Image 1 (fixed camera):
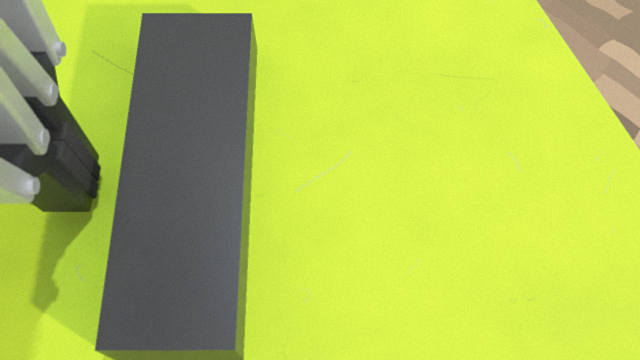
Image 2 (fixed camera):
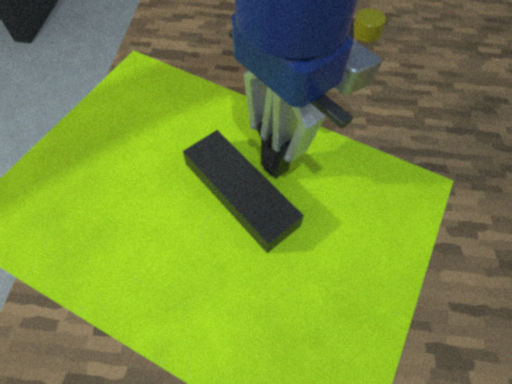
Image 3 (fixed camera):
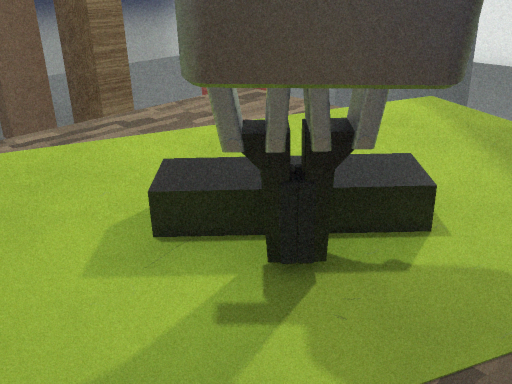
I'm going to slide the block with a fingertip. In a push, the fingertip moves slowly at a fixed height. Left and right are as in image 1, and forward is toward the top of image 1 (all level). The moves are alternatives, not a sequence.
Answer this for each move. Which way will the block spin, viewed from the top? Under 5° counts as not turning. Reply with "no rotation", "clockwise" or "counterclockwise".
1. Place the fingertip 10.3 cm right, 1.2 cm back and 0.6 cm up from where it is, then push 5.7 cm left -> clockwise
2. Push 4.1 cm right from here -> no rotation
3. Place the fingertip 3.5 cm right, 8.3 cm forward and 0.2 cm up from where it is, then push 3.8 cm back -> no rotation
